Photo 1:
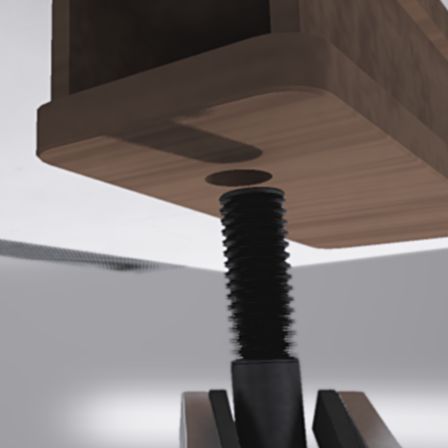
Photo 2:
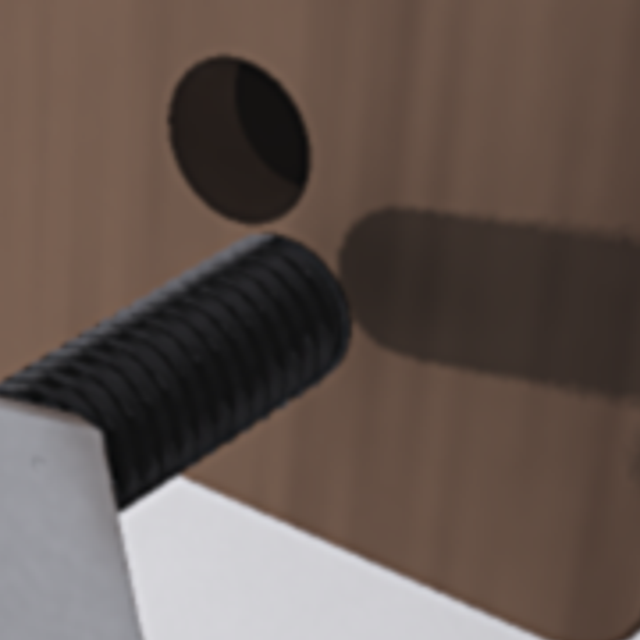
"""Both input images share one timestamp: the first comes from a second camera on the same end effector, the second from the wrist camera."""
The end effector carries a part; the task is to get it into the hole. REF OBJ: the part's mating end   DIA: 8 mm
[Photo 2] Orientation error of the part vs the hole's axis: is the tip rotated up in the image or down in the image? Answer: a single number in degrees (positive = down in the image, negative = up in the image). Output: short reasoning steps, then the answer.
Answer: Tip at (288, 306)
10 mm back along its center line: (156, 388)
If it were straight, that would be at (159, 382)
The difference has a component of 4.2 px down in the image
At about 21.87 px/mm, that's 4.2 / 21.87 = 0.2 mm
Its rear end leans asin(0.2 / 10) = 1° that way, so its tip points up in the image
Final answer: -1
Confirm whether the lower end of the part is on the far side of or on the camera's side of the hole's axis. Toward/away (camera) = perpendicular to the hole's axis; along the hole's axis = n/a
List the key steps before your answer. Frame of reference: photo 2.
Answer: Photo 2: tip at (288, 306), hole at (238, 141)
Photo 1: tip at (251, 194), hole at (238, 178)
Let g be the gap along the axis, d the offset away from photo 2's camera, and s the offset downward in photo 2
s ≈ 8.2 mm
In photo 2 it looks 1.4 mm out along the axis: 0.67 g + 0.75 d - 0.04 s = 1.4
In photo 1 it looks 2.0 mm out along the axis: 0.97 g + 0.09 d - 0.24 s = 2.0
Solving: g = 4.2 mm, d = -1.5 mm
Final answer: Camera's side
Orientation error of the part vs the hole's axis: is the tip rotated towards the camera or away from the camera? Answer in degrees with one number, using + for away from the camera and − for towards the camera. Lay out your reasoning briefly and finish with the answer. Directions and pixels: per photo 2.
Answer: Tip at (288, 306)
10 mm back along its center line: (156, 388)
If it were straight, that would be at (159, 382)
The difference has a component of 4.7 px away from the camera
At about 15.33 px/mm, that's 4.7 / 15.33 = 0.3 mm
Its rear end leans asin(0.3 / 10) = 2° that way, so its tip points towards the camera
Final answer: -2
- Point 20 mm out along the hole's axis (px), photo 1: (244, 331)
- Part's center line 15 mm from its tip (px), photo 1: (261, 320)
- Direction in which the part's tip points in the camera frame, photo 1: [-0.03, -0.98, 0.21]
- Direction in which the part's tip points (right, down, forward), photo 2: [0.69, -0.41, 0.60]
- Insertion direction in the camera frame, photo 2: [0.69, -0.38, 0.62]
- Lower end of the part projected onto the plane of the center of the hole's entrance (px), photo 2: (339, 275)
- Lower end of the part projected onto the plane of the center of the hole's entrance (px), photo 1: (250, 160)
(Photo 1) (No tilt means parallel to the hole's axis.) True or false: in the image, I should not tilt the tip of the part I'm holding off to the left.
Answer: True
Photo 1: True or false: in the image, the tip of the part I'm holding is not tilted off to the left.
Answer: False
